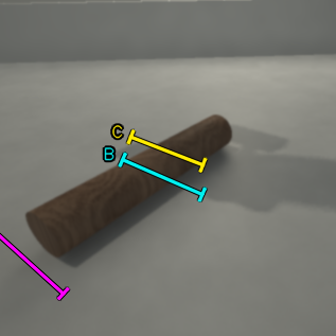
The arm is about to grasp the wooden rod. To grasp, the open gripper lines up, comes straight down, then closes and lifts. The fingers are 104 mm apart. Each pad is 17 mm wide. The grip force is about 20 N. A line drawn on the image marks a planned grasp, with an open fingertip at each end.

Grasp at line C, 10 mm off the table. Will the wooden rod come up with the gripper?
Yes.
